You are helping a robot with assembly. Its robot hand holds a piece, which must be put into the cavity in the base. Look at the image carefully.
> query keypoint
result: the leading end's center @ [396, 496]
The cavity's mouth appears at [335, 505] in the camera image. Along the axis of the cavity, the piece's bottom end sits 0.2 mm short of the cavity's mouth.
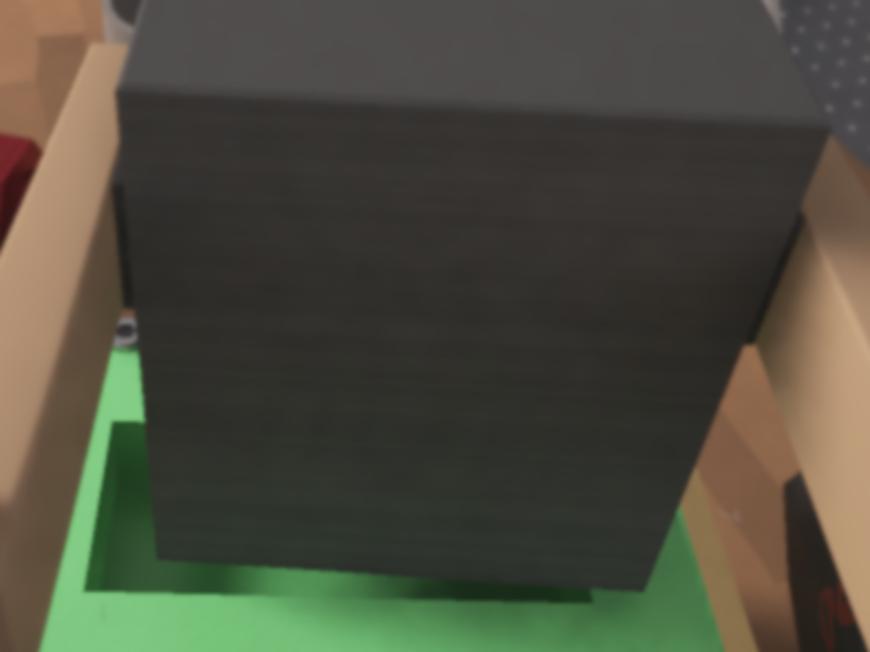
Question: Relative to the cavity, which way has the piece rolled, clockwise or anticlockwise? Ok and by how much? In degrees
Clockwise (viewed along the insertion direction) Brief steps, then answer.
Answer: Across its leading end, its midline runs from [173, 482] to [621, 510]
Matched to the cavity, that would run from [172, 490] to [619, 501]
So it's rolled about 3° clockwise
Final answer: Clockwise, 3°
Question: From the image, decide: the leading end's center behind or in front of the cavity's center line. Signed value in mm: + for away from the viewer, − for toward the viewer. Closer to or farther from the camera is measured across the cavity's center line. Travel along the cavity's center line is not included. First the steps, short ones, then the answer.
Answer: Leading end at [396, 496], cavity at [335, 505]
Gap along the axis ≈ 0.2 mm
Pushed straight in, it lands at [395, 496]
Its miss has a component of 17.9 px away from the viewer
Scale that way ≈ 6.83 px/mm
Offset = 17.9 / 6.83 = 2.6 mm
Final answer: 2.6
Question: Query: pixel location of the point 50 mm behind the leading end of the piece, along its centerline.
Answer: [435, 209]
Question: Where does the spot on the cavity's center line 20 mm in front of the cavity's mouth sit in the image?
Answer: [344, 407]
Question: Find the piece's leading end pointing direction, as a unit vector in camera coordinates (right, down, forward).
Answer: [-0.02, 0.80, 0.60]
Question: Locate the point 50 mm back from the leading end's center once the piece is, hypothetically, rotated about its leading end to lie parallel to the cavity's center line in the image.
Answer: [435, 209]
